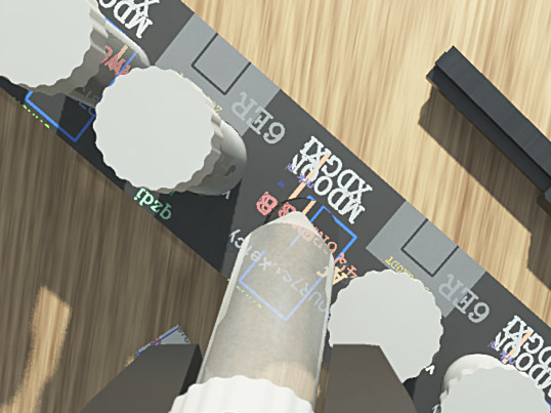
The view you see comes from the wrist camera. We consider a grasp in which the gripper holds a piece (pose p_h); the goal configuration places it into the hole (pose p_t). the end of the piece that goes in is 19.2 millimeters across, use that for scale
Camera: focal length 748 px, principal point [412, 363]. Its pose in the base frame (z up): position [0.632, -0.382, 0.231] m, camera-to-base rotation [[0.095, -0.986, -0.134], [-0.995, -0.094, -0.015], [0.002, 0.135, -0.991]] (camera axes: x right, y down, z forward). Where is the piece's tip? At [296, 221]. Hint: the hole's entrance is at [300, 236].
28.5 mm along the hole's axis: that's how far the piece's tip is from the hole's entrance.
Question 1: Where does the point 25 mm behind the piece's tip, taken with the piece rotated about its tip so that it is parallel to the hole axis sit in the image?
[276, 213]

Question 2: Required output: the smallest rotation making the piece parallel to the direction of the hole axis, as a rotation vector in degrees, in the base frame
[-3, 33, 0]

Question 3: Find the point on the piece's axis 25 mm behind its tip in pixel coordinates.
[281, 286]

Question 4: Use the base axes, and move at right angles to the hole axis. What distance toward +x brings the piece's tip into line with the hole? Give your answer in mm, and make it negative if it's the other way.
-3

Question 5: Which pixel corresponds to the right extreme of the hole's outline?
[338, 236]

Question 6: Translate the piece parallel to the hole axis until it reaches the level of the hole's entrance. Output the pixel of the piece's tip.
[313, 227]

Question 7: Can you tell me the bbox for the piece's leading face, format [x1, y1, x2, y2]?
[285, 211, 307, 230]

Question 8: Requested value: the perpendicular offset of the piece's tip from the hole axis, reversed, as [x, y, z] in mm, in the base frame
[-2.8, 3.2, 0.0]

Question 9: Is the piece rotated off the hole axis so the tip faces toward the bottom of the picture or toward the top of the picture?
up

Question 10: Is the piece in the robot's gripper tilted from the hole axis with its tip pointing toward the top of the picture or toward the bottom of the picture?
up

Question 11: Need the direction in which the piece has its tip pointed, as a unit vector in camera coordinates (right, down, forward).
[0.00, -0.65, 0.76]

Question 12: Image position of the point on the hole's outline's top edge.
[299, 197]

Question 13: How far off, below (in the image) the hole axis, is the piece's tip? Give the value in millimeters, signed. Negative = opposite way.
-2

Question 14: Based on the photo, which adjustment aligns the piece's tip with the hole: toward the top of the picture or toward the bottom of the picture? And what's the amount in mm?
2 mm down
